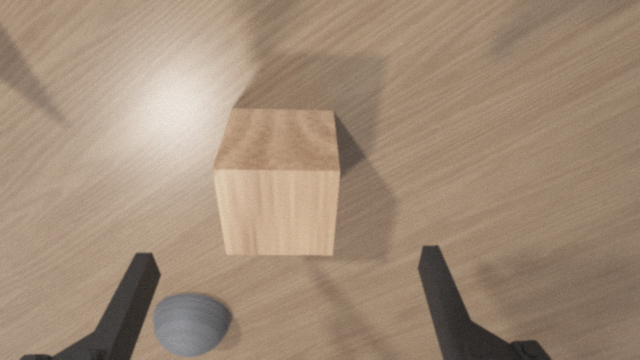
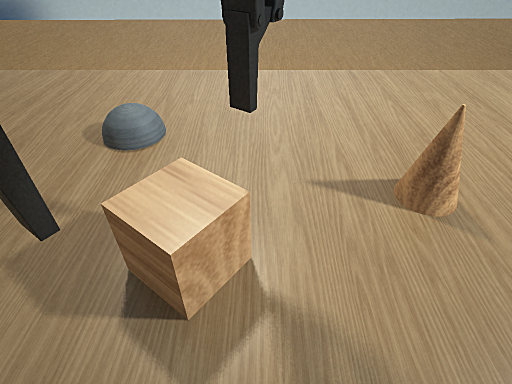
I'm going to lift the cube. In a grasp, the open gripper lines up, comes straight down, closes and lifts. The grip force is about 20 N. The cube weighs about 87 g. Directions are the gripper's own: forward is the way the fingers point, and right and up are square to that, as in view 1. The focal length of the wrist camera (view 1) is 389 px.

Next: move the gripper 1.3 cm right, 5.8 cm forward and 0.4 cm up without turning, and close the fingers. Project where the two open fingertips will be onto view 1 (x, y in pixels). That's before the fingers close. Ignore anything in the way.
[218, 162] and [420, 158]

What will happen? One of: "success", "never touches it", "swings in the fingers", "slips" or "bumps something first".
success

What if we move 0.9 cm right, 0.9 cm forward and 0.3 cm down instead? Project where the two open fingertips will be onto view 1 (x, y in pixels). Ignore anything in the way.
[187, 252] and [435, 246]

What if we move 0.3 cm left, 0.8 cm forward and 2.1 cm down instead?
[169, 282] and [402, 276]
